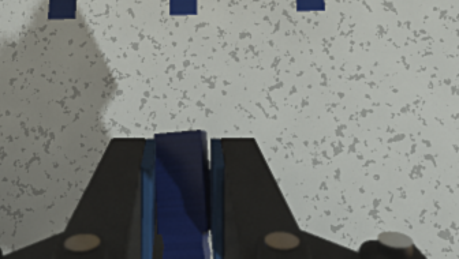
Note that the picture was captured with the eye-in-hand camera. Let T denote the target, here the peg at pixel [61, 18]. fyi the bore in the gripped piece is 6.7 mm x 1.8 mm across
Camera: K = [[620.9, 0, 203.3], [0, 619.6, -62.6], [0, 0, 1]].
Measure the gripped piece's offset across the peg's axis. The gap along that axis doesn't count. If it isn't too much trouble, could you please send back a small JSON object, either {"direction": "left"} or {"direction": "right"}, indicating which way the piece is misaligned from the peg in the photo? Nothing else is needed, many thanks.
{"direction": "right"}
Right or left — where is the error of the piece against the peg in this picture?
Right
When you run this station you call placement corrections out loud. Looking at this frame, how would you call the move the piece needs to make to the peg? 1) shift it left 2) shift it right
1
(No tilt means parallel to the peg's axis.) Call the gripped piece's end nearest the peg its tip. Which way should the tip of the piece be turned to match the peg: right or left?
Right
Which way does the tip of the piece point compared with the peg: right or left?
Left
